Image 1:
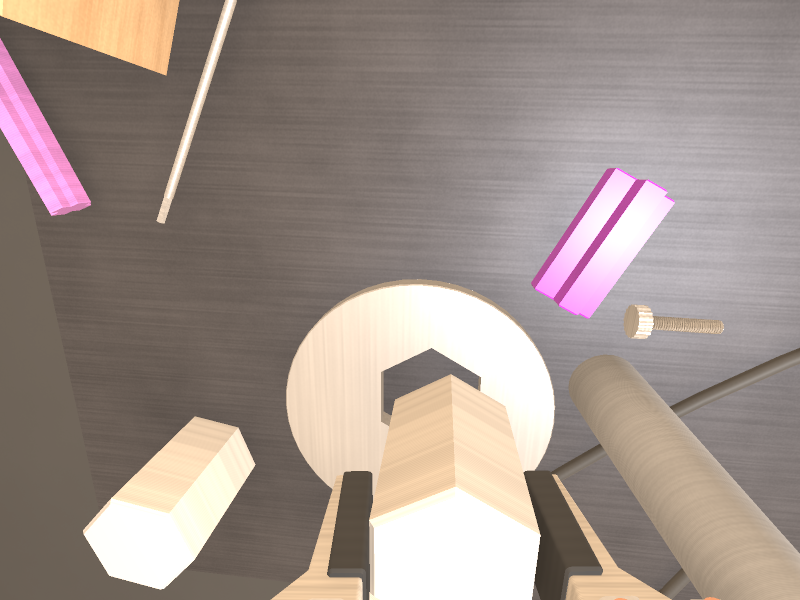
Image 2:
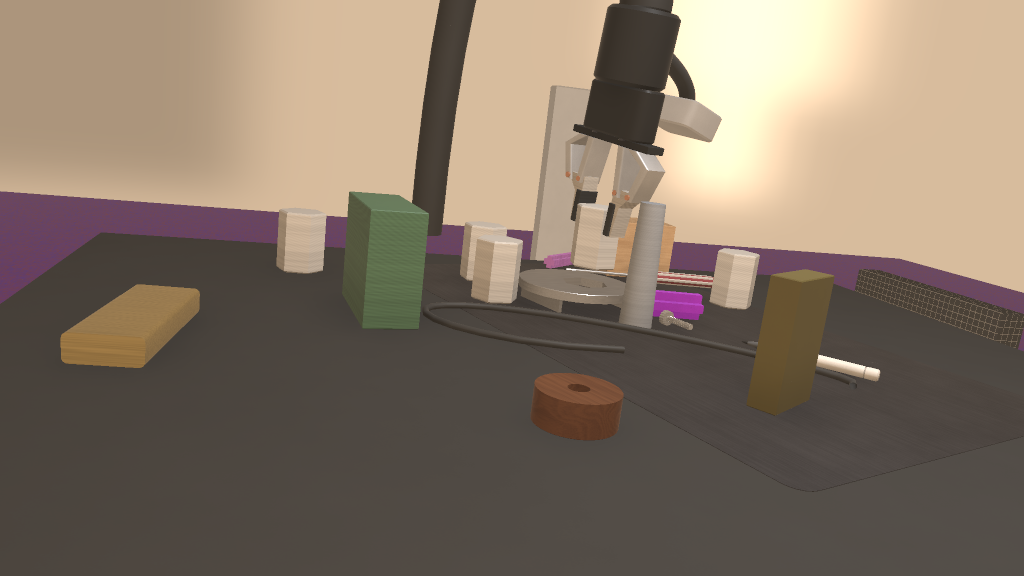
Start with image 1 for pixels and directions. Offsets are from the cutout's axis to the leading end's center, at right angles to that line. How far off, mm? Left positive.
-6 mm
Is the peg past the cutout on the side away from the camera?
Yes
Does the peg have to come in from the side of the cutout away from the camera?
Yes
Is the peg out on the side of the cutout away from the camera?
Yes
